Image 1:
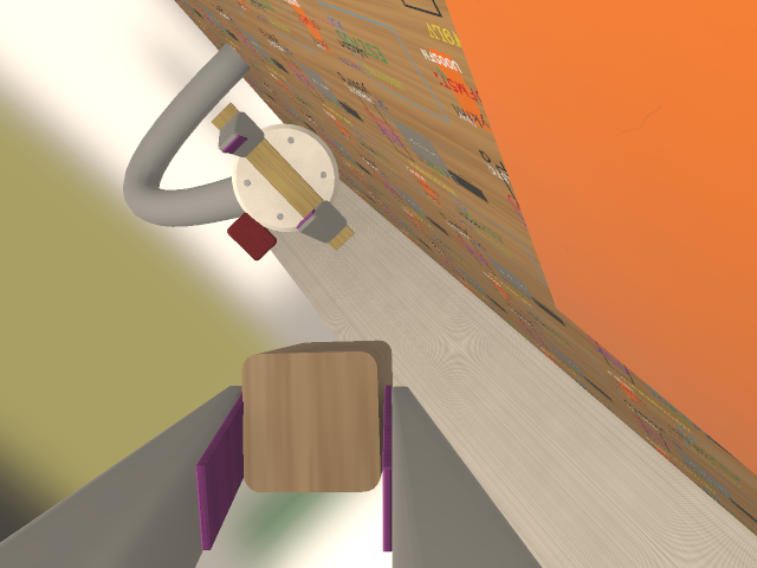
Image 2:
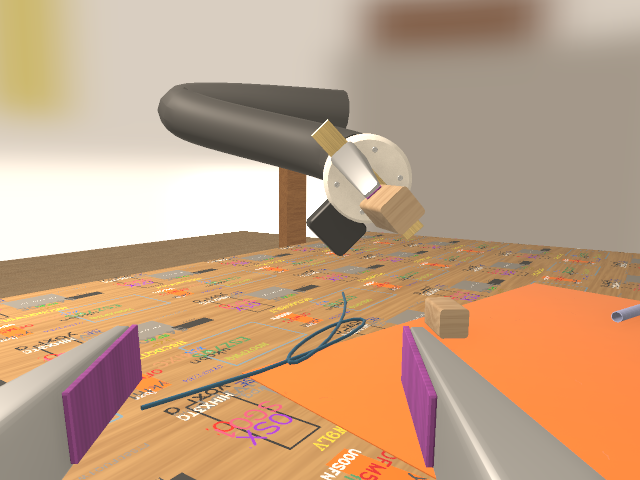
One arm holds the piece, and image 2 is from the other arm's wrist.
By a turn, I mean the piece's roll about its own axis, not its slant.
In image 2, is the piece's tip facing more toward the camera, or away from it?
toward
